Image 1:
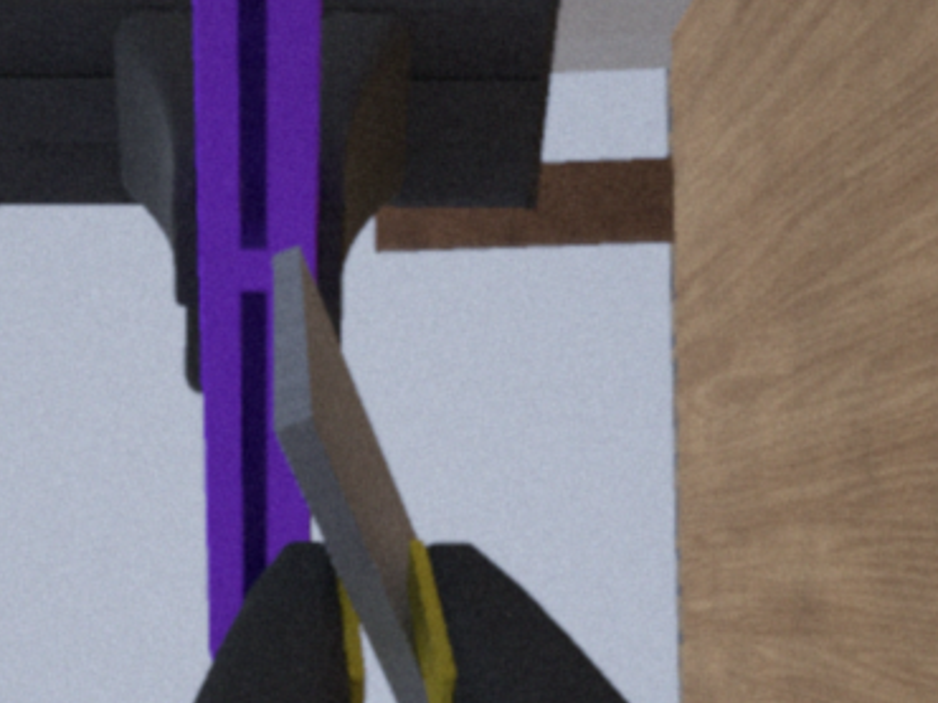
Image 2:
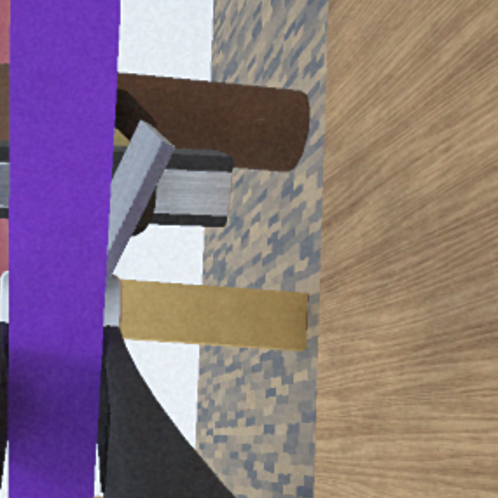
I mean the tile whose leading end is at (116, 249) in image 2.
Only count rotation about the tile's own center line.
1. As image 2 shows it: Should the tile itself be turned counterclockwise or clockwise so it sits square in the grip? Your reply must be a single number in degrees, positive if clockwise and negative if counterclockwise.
-23
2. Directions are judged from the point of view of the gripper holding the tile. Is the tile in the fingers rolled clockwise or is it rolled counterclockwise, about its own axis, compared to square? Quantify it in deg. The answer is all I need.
counterclockwise, 23°
